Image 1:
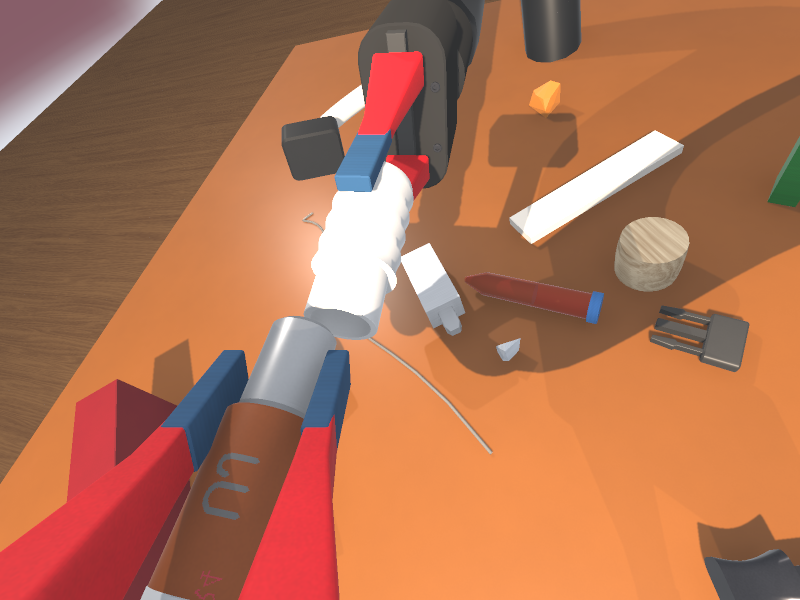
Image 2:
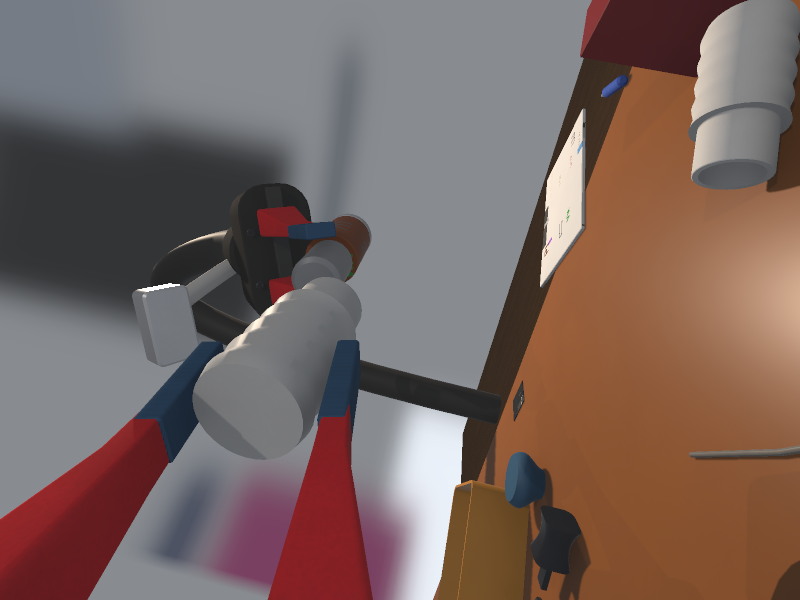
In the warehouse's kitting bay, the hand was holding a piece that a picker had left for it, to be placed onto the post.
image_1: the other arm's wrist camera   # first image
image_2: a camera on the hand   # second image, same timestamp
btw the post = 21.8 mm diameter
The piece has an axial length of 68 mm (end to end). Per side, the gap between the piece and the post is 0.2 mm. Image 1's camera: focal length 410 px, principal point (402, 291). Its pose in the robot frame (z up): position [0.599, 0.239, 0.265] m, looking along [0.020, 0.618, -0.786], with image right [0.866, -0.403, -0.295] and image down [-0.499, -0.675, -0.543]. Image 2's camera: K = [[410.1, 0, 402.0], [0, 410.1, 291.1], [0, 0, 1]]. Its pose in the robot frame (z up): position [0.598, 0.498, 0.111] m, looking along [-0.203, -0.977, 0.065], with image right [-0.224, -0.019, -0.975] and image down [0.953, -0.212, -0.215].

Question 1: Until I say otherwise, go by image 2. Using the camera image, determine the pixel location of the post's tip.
(315, 282)

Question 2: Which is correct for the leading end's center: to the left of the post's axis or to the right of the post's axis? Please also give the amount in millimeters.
8 mm right

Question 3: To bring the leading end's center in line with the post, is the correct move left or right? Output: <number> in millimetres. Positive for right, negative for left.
-8

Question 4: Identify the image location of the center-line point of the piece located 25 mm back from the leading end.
(308, 335)

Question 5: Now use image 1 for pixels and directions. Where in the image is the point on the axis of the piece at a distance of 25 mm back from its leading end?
(356, 266)

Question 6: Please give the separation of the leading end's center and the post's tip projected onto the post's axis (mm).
9

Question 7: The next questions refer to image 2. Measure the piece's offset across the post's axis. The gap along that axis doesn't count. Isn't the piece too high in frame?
No

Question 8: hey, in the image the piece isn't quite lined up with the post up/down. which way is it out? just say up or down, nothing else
down

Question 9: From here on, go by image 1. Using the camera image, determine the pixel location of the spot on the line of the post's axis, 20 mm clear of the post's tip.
(323, 283)

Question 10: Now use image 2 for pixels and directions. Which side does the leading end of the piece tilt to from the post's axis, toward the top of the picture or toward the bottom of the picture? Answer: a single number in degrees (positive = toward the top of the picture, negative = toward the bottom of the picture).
0

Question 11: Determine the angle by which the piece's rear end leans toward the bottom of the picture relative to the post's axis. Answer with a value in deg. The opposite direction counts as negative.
0

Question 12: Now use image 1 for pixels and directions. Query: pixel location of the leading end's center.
(340, 323)

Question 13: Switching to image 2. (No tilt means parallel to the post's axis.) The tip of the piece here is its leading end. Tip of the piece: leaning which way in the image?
Right

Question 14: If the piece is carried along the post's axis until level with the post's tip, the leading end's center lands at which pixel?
(335, 298)

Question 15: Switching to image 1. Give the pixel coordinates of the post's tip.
(306, 330)

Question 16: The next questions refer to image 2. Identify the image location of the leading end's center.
(330, 307)

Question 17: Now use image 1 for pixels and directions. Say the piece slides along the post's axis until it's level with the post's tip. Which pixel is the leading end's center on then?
(333, 345)

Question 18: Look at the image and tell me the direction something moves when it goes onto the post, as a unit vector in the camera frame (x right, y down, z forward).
[-0.18, 0.80, -0.58]

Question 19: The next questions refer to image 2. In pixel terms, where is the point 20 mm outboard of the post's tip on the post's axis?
(301, 300)
